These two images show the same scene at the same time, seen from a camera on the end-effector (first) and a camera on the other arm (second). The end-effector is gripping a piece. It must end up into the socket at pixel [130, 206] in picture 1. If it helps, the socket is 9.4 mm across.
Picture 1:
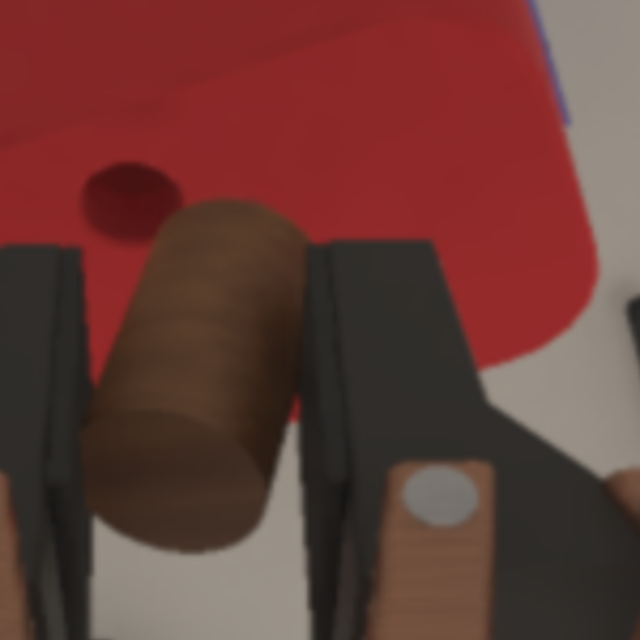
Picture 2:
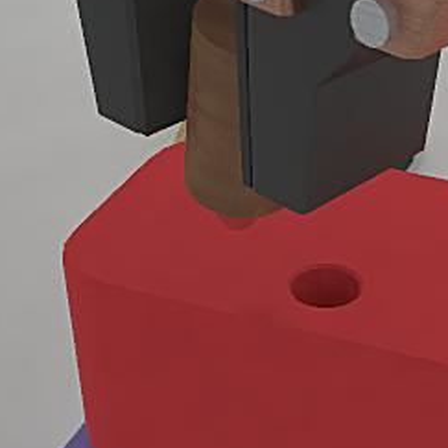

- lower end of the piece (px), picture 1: (255, 217)
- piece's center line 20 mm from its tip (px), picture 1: (203, 375)
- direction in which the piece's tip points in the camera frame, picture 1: [0.22, -0.65, 0.73]
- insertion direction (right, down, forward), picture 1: [-0.01, -0.71, 0.70]
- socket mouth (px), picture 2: (325, 285)
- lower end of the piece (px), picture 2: (236, 219)
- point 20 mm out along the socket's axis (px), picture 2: (326, 153)
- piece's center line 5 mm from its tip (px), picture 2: (239, 192)
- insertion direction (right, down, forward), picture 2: [-0.05, 0.81, 0.58]
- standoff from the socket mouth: 7.9 mm
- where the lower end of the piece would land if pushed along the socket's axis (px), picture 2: (238, 269)
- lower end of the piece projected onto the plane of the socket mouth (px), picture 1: (253, 158)
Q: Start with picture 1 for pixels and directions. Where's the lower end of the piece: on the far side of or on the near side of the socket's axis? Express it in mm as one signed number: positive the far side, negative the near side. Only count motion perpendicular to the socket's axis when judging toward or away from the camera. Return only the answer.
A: -5.6
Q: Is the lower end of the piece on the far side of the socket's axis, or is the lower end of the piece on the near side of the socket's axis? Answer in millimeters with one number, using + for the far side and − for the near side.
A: -5.6
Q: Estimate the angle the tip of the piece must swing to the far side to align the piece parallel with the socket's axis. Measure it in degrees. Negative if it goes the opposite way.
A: -4
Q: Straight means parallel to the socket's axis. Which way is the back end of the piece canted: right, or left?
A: It's canted left.
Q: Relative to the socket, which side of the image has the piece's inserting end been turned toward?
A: Right
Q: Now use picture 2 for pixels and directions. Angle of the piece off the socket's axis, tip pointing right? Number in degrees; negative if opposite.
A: -6
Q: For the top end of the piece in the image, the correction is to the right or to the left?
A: left
